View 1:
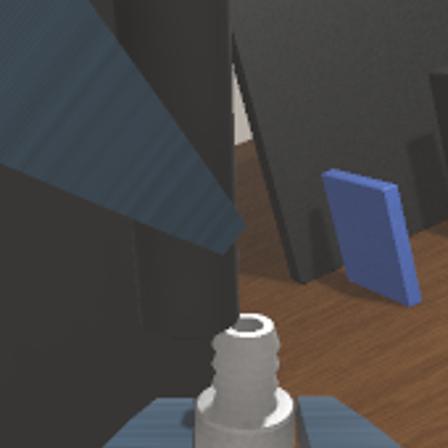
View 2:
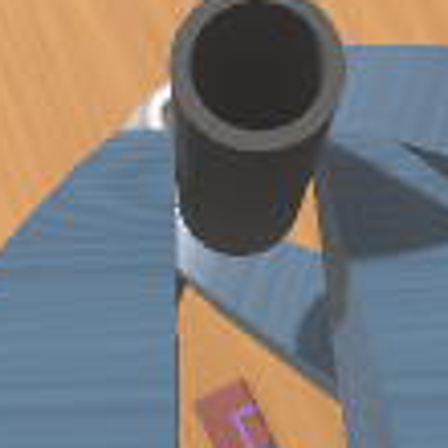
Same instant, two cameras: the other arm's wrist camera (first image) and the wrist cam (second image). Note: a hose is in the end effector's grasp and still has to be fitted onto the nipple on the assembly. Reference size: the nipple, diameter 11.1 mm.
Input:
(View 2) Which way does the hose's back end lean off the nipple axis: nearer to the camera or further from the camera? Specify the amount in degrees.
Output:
nearer, 2°

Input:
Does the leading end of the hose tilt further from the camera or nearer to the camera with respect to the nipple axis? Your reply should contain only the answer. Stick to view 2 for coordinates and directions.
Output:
further

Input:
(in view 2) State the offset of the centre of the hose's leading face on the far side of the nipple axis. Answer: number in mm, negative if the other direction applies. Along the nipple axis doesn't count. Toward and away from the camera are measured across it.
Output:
-12

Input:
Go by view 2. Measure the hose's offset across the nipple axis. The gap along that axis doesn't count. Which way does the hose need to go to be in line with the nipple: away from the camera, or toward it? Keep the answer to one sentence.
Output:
It needs to go away from the camera.
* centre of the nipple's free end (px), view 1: (246, 324)
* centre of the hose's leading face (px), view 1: (189, 316)
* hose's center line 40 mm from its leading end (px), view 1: (173, 40)
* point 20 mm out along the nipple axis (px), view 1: (248, 207)
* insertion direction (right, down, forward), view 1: [0.00, 0.88, 0.47]
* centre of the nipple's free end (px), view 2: (182, 114)
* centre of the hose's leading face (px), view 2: (238, 195)
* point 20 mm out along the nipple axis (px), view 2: (180, 63)
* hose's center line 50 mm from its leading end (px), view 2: (255, 79)
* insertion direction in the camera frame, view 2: [0.00, 0.34, 0.94]
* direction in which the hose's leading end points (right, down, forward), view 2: [-0.01, 0.30, 0.95]
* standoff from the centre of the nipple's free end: 7 mm
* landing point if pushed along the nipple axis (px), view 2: (237, 208)
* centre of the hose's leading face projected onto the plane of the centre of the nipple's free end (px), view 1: (190, 357)

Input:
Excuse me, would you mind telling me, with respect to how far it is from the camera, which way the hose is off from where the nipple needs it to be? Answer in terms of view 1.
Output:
Too near the camera

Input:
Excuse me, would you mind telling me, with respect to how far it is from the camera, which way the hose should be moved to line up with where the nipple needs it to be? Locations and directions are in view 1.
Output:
Farther from the camera
